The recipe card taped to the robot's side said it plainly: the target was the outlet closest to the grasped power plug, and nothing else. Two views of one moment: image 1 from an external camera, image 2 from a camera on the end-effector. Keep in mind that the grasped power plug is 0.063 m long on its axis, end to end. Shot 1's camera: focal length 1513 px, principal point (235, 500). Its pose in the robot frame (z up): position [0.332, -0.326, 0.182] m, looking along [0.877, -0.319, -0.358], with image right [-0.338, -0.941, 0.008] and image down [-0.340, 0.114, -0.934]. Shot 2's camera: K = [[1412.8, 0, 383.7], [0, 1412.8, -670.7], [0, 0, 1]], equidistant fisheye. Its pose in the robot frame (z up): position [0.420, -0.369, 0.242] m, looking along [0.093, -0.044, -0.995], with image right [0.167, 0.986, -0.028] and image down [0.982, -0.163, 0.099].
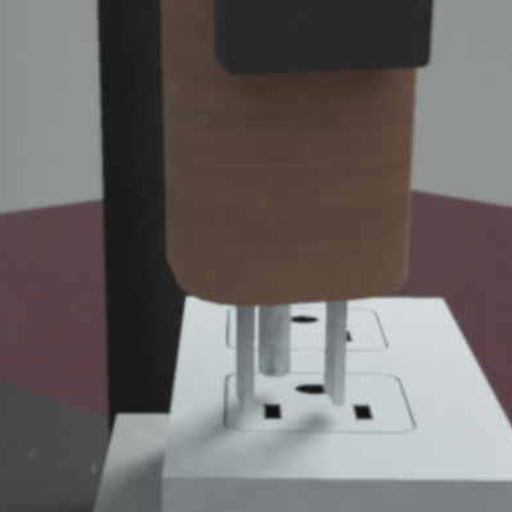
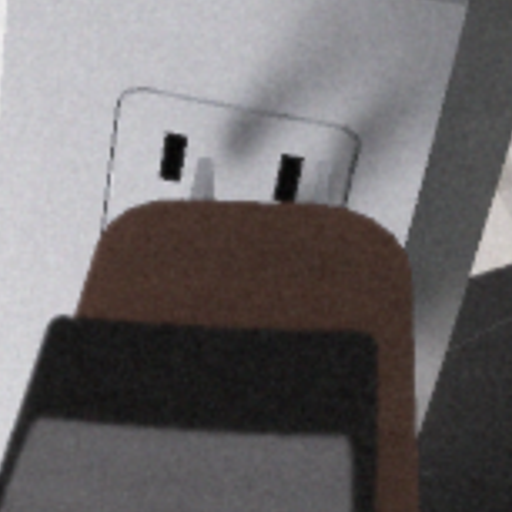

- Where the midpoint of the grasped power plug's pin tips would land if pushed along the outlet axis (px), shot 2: (269, 205)
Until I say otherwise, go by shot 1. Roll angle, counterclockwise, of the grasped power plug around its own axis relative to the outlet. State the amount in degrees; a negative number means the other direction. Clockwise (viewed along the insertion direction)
10
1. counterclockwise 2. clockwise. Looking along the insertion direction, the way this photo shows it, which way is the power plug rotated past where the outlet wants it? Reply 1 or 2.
1
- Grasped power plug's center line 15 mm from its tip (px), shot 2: (256, 298)
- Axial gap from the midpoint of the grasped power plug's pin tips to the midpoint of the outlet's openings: 2.0 mm
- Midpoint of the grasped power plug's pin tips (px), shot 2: (267, 216)
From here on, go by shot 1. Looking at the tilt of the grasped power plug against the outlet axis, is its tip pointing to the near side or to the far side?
Far side
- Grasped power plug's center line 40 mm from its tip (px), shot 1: (285, 105)
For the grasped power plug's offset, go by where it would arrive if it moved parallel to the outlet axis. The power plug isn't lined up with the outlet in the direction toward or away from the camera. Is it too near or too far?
Too near
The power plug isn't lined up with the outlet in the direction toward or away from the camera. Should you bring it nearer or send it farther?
Farther
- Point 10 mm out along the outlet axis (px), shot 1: (317, 333)
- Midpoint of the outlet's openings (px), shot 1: (315, 400)
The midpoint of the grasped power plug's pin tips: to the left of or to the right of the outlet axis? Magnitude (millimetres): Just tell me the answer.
Left, 4.9 mm
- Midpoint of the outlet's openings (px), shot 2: (224, 201)
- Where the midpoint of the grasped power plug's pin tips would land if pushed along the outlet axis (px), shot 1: (281, 401)
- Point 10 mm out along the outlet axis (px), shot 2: (213, 259)
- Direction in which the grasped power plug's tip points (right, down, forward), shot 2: [0.00, 0.00, 1.00]
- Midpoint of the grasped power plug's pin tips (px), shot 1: (282, 388)
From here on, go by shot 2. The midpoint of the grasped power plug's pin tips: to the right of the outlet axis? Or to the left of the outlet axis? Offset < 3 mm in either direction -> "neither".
Right
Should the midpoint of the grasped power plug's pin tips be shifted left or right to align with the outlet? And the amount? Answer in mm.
Left, 4.9 mm
